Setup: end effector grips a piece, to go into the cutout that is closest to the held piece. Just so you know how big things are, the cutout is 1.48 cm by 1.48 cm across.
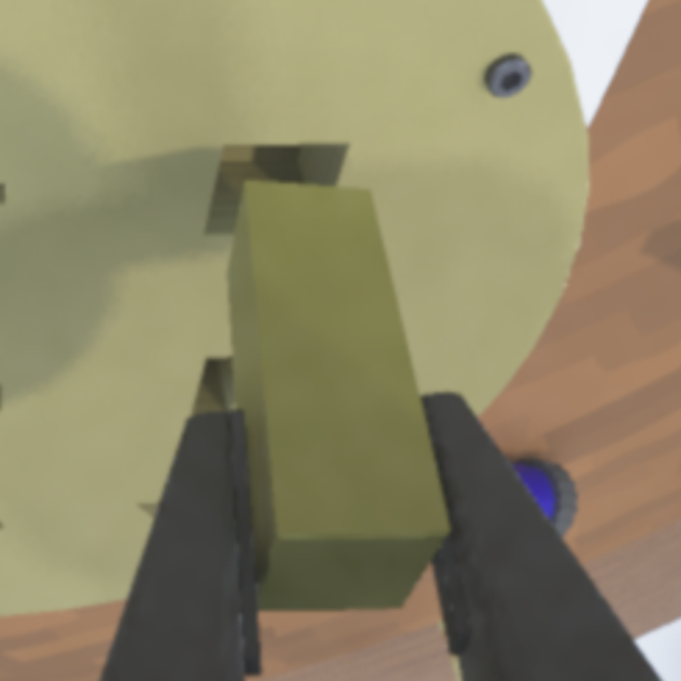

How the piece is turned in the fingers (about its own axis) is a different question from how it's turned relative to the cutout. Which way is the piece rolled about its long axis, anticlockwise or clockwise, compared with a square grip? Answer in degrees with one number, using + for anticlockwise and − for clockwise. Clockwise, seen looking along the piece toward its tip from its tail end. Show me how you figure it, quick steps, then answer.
Across its tip, its midline runs from [235, 226] to [356, 233]
Square in the fingers, that would run from [234, 234] to [357, 225]
So it's rolled about 11° clockwise
So: -11

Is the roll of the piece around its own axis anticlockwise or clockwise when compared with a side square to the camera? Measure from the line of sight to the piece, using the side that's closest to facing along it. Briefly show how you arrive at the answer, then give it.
Across its tip, its midline runs from [235, 226] to [356, 233]
Square to the camera, that would run from [235, 239] to [357, 220]
So it's rolled about 17° clockwise
So: clockwise

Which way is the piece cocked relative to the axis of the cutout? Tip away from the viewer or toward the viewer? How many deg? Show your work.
If it were straight, the piece would be seen about 51° from end-on
It's seen about 43° from end-on
Its tail end leans 51 - 43 = 8° toward the viewer, so its tip points away from the viewer
So: 8 degrees away

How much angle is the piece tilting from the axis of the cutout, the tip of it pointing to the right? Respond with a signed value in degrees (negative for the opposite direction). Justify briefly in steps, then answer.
Tip at [296, 230]
30 mm back along its center line: [329, 460]
If it were straight, that would be at [373, 473]
The difference has a component of 37.5 px to the left
At about 11.44 px/mm, that's 37.5 / 11.44 = 3.3 mm
Its tail end leans asin(3.3 / 30) = 6° that way, so its tip points to the right
So: 6

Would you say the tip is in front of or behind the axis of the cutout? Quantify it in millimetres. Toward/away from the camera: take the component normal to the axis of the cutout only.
2.3 mm in front

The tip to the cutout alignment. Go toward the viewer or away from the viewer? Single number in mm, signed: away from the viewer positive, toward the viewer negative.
2.3

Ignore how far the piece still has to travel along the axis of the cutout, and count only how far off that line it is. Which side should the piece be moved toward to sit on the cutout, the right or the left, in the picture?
left
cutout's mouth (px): [275, 190]
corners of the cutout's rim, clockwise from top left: [223, 144], [350, 143], [321, 231], [203, 235]
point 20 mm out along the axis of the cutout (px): [318, 329]
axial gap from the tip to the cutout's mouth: 8.4 mm
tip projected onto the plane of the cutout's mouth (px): [279, 175]
